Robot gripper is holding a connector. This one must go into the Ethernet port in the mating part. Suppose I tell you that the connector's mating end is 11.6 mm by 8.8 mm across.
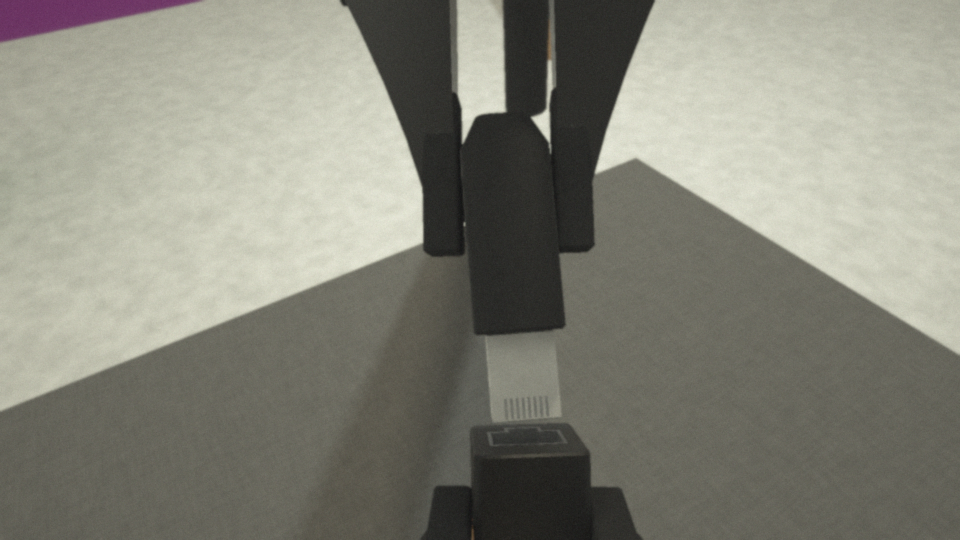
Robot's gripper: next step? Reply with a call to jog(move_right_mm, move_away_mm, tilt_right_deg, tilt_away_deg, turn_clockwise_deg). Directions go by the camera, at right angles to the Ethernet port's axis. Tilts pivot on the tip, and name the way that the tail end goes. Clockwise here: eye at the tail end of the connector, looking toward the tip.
jog(0.0, 0.0, 4, -7, -1)
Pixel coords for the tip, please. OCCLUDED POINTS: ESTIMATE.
(525, 418)
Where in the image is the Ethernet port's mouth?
(526, 437)
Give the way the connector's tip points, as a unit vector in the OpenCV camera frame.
[0.08, 0.99, -0.10]
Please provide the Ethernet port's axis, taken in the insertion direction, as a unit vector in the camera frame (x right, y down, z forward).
[0.02, 1.00, 0.02]
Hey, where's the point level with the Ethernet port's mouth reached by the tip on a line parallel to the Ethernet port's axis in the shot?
(526, 437)
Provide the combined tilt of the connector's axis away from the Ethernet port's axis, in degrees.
8 degrees
